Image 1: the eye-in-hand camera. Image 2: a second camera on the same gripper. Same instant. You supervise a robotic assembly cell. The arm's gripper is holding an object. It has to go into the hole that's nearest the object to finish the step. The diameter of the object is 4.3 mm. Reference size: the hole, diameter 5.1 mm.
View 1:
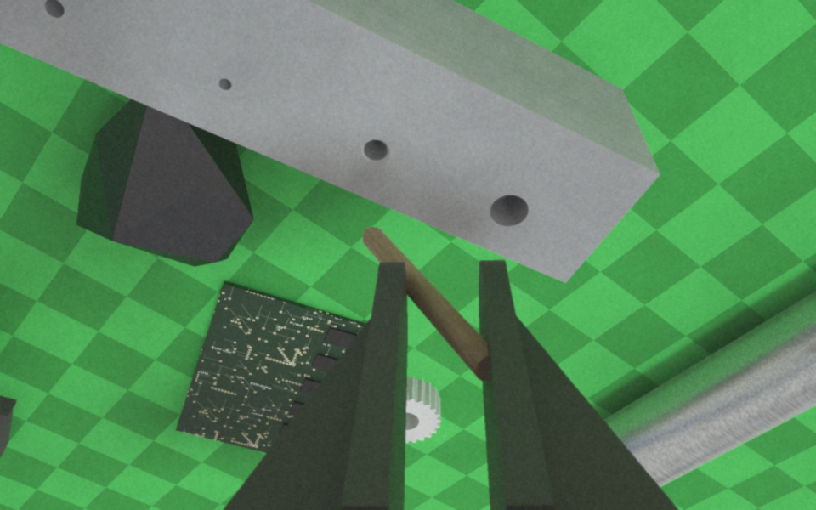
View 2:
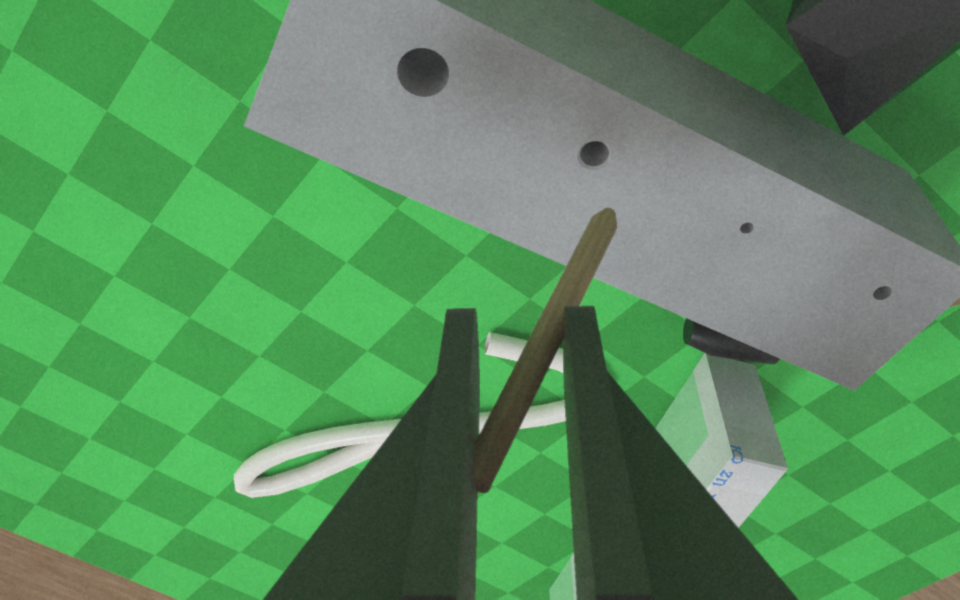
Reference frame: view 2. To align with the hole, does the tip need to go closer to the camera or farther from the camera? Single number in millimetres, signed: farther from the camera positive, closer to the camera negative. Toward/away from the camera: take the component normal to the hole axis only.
3.5
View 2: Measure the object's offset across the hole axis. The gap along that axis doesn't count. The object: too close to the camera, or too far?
Too close
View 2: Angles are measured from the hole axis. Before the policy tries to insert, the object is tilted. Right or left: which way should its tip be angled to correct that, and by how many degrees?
Left, 26 degrees
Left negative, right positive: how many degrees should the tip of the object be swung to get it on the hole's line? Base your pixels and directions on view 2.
-26°
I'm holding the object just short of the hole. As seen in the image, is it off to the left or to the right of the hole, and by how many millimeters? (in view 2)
To the right, 0.9 mm
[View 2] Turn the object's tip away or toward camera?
away
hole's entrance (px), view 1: (375, 151)
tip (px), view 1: (368, 232)
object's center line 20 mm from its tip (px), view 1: (407, 276)
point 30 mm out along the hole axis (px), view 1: (366, 237)
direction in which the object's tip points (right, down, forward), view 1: [-0.38, -0.40, 0.83]
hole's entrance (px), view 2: (594, 155)
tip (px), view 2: (609, 212)
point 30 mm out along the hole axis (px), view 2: (610, 255)
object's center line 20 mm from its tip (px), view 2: (561, 308)
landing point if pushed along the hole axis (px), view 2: (596, 137)
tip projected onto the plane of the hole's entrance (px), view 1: (375, 165)
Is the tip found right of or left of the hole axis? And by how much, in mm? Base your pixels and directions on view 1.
0.3 mm right
